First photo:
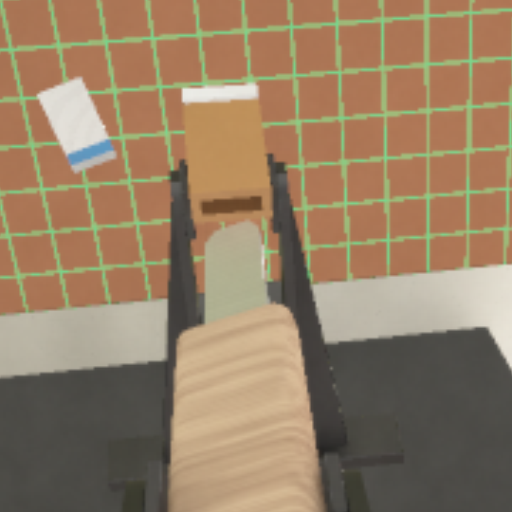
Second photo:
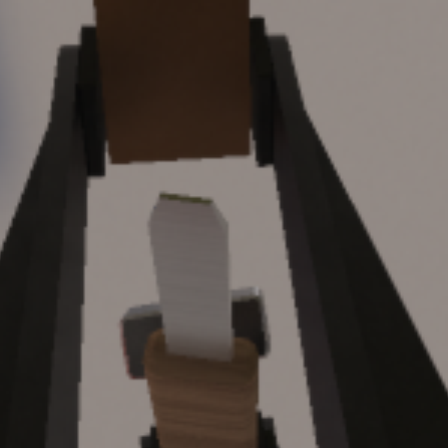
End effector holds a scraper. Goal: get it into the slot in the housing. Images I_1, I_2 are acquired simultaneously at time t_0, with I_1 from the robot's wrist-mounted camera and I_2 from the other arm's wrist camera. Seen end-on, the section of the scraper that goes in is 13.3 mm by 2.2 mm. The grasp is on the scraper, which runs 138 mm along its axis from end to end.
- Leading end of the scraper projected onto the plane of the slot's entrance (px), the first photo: x=228, y=185
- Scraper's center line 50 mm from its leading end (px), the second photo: x=198, y=331
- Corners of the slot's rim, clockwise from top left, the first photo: x=200, y=200, x=261, y=196, x=262, y=210, x=201, y=215

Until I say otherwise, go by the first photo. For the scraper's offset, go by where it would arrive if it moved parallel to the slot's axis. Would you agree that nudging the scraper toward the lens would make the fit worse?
Yes

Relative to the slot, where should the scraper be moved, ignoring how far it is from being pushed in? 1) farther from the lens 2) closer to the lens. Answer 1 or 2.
1
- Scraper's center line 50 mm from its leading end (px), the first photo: x=236, y=314
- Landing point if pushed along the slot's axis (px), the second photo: x=181, y=119
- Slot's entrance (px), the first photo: x=231, y=205
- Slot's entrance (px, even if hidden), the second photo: x=180, y=142
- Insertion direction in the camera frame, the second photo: [0.01, -0.85, -0.53]

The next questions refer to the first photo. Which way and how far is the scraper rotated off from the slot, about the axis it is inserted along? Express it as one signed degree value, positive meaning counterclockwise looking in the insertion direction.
+14°
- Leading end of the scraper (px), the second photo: x=185, y=198
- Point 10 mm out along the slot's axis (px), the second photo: x=183, y=194
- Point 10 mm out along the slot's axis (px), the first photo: x=234, y=231

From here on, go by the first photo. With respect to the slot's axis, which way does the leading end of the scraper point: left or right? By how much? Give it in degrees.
Right, 1°
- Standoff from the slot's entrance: 15.5 mm

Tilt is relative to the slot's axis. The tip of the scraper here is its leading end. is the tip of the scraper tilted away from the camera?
yes

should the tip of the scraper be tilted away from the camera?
no
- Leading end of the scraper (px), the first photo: x=232, y=227

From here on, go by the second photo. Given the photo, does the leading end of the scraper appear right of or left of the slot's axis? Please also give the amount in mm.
Right, 0.3 mm
